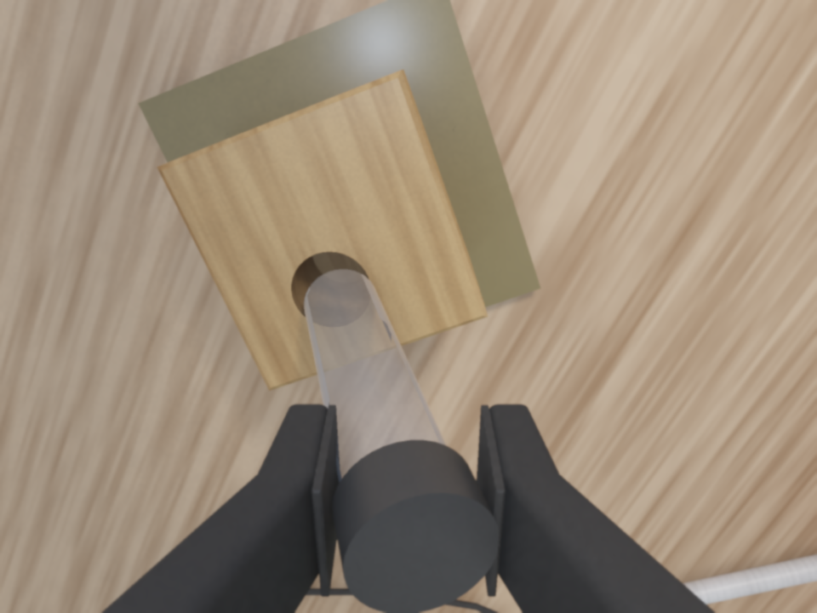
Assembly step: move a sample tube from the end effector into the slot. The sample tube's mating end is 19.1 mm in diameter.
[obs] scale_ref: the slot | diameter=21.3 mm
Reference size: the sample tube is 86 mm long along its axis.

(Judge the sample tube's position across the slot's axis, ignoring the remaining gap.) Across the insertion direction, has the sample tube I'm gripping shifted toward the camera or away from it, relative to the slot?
It has shifted away from the camera.
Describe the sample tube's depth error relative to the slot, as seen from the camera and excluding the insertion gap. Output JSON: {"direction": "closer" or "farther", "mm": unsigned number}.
{"direction": "farther", "mm": 1}
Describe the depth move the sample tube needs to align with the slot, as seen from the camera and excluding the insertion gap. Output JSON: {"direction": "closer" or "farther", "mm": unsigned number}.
{"direction": "closer", "mm": 1}
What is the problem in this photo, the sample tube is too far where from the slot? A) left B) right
B
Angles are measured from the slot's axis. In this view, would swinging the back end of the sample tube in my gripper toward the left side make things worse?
No
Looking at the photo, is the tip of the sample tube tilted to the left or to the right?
To the left.
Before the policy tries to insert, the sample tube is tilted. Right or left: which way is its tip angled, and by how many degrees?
Left, 14 degrees
